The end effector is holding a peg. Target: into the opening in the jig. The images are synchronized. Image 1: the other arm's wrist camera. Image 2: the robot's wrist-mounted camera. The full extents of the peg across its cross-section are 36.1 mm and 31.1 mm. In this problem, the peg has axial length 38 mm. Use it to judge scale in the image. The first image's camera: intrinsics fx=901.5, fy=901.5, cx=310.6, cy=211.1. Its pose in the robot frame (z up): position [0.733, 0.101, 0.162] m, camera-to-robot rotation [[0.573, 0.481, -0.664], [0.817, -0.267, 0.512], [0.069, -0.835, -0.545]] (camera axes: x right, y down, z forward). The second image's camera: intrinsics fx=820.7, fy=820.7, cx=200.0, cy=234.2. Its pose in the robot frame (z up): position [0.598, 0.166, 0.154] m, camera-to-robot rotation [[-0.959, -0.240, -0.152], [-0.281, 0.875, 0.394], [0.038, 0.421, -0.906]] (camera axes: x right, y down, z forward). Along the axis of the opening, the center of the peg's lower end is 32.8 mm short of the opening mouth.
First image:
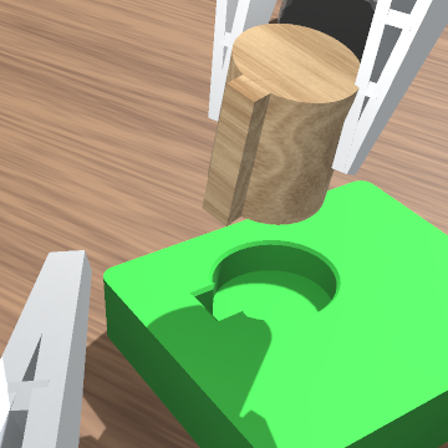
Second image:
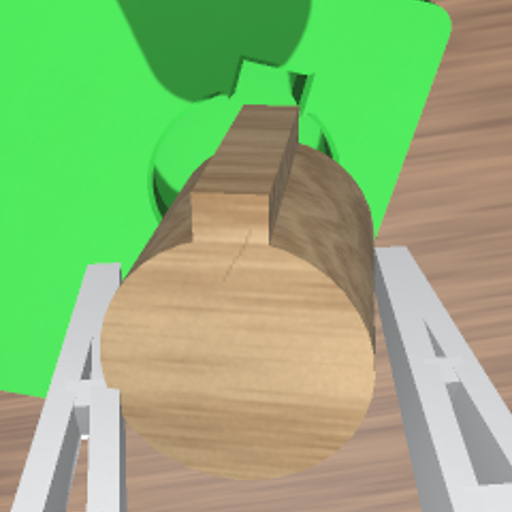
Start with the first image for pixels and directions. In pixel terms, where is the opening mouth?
(274, 278)

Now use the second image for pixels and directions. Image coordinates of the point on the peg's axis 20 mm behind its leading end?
(254, 294)

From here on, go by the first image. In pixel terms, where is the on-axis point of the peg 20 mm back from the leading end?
(282, 122)

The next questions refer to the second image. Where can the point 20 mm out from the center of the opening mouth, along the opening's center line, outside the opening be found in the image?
(254, 225)

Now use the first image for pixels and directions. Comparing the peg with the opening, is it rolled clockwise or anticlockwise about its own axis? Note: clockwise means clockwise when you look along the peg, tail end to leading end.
anticlockwise

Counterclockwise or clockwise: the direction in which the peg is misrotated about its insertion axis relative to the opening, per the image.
counterclockwise

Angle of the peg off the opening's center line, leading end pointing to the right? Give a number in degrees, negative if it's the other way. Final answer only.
-9

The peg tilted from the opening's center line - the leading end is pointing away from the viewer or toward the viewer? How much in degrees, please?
10 degrees away

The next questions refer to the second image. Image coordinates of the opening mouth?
(244, 182)

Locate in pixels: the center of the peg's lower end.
(271, 236)

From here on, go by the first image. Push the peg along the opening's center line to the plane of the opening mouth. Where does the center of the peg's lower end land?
(262, 282)

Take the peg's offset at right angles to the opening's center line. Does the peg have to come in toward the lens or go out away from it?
out

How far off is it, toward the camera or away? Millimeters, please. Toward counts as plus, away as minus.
+2.3 mm

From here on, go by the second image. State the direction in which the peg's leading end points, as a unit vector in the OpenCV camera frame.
[0.19, -0.38, 0.91]

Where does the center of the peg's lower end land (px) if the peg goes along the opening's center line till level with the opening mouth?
(251, 163)

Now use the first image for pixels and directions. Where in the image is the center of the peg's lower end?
(267, 182)

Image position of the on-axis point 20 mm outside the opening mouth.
(278, 219)

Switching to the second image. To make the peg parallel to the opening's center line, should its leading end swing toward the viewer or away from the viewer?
toward
